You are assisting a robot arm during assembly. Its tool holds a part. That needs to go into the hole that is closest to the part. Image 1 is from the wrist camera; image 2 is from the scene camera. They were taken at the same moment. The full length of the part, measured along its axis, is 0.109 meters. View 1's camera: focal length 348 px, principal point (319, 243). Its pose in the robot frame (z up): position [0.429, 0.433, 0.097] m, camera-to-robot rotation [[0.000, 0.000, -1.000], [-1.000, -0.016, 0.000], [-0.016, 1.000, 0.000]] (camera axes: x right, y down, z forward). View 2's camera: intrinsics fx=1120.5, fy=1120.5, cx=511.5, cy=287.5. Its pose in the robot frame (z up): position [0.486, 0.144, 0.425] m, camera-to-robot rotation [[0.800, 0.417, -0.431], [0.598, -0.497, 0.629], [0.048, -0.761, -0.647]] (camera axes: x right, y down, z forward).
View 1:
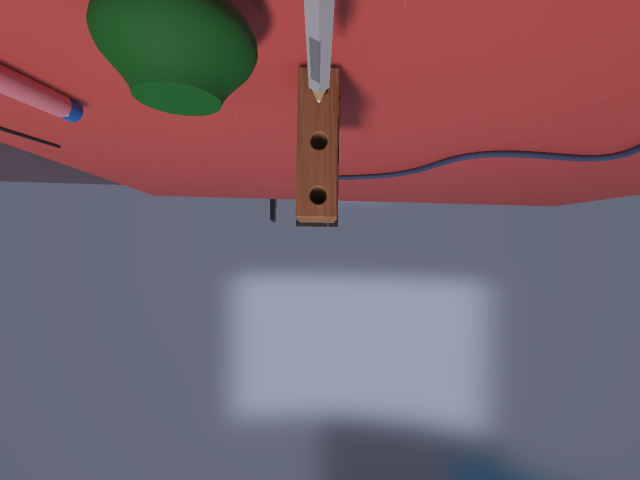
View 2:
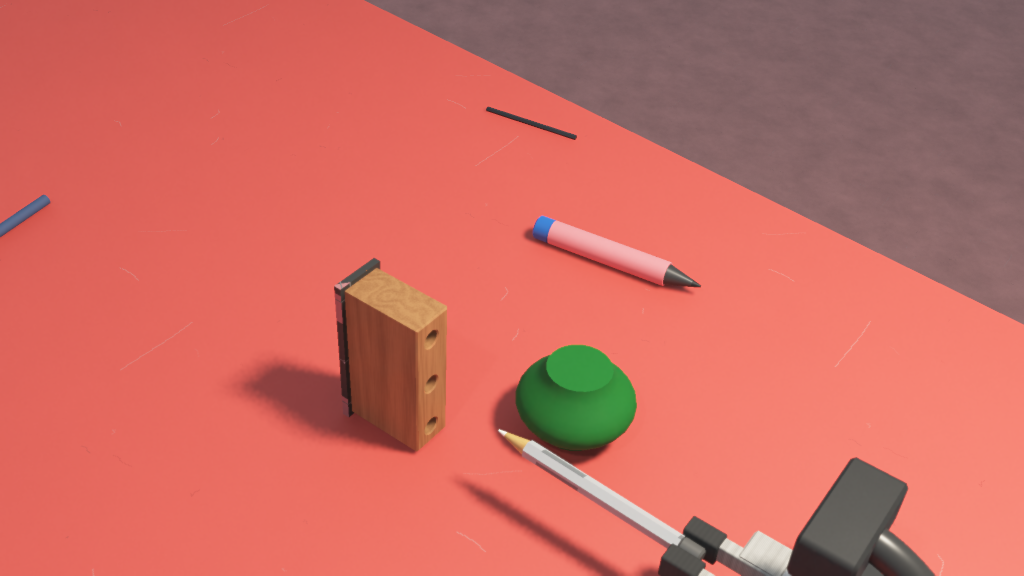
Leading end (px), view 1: (319, 101)
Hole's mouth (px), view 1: (319, 140)
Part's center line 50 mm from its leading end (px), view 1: (319, 20)
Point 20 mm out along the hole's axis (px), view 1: (319, 128)
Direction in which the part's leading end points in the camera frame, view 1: [0.00, 0.04, 1.00]
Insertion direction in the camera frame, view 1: [0.00, 0.00, 1.00]
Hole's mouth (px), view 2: (431, 384)
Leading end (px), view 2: (498, 430)
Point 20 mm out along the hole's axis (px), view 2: (464, 403)
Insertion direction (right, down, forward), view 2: [-0.80, -0.42, 0.43]
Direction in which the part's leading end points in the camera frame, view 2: [-0.80, -0.45, 0.41]
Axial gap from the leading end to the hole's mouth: 40.7 mm
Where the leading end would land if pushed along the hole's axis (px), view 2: (431, 390)
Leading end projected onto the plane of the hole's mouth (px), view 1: (319, 133)
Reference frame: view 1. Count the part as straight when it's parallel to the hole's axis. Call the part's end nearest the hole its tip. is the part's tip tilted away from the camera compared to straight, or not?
no
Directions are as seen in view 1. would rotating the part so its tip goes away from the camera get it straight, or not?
yes
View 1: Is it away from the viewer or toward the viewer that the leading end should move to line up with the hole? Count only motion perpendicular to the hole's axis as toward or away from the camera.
Toward
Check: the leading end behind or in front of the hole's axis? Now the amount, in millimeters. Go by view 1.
Behind, 4.2 mm
